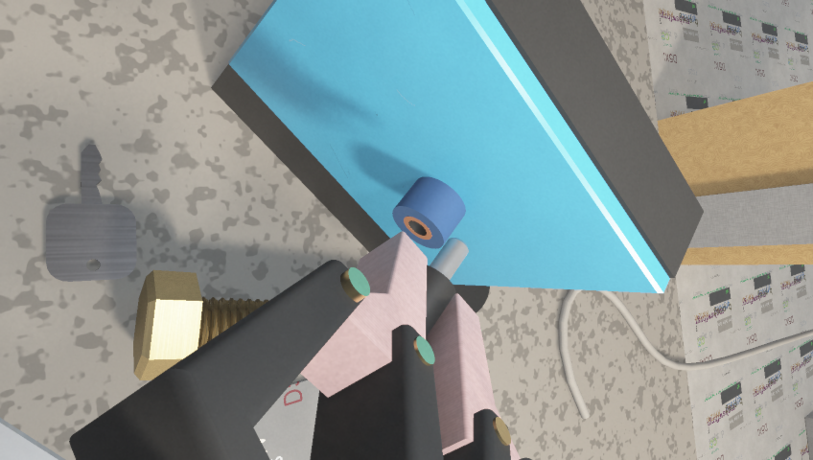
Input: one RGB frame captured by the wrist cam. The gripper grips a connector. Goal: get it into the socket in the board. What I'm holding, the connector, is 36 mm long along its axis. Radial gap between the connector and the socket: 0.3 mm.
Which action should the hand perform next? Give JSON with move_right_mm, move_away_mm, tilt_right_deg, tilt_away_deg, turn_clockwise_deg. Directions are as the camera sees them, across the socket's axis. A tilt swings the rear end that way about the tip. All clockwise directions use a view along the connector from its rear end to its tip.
{"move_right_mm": -11.0, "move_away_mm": 24.7, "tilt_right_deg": 0, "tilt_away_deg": 0, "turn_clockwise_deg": 0}
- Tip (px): (460, 243)
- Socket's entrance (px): (417, 228)
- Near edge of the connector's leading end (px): (462, 240)
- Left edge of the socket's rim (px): (408, 221)
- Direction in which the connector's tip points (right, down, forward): [0.56, -0.72, 0.42]
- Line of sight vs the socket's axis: 64 degrees
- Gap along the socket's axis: 8.7 mm
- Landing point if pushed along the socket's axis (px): (478, 216)
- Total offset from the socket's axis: 27.0 mm
